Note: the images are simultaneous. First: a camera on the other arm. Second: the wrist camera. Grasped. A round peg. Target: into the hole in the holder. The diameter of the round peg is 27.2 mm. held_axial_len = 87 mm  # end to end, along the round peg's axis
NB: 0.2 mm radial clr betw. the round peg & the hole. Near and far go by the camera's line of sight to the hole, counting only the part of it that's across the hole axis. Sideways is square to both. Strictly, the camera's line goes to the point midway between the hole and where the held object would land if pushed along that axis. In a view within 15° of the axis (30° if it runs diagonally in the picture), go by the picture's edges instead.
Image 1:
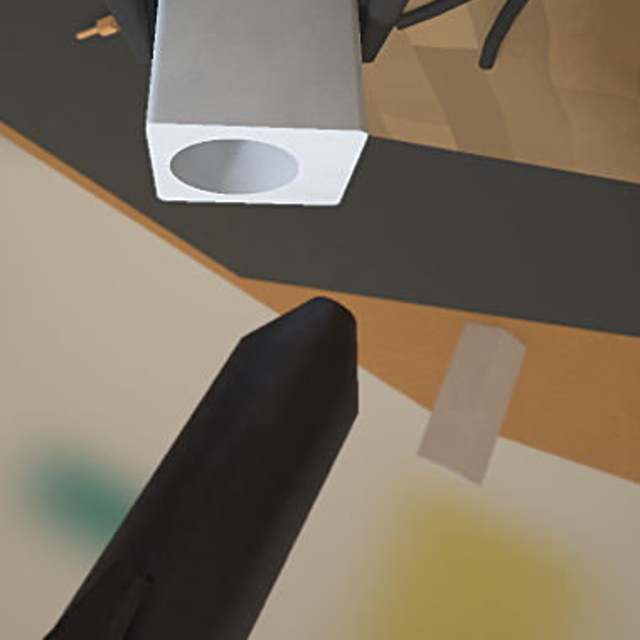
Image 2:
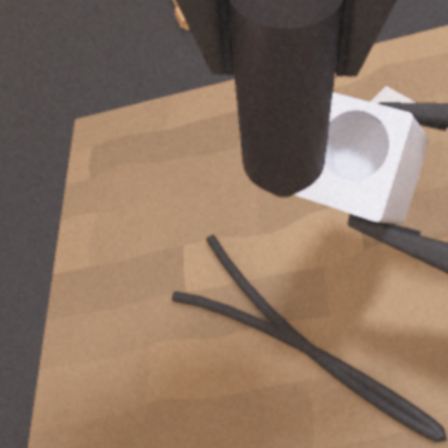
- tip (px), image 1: (333, 312)
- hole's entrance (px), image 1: (234, 169)
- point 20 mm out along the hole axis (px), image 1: (232, 259)
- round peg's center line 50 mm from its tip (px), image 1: (201, 545)
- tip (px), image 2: (283, 184)
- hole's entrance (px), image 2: (354, 144)
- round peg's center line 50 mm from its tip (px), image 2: (284, 91)
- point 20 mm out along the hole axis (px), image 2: (341, 136)
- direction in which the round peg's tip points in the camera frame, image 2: [-0.05, 0.55, 0.83]
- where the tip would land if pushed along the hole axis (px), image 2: (307, 190)
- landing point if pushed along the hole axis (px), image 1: (328, 195)
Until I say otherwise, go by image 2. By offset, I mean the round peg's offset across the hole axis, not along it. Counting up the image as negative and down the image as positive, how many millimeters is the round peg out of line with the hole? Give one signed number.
+23 mm
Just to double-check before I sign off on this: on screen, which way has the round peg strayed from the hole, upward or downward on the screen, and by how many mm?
Downward, 23 mm
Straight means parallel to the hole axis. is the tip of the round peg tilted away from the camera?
yes
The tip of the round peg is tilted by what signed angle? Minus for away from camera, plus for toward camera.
-8°
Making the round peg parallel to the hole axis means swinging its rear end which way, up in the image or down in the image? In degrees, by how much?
down, 32 deg
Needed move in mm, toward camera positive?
11 mm
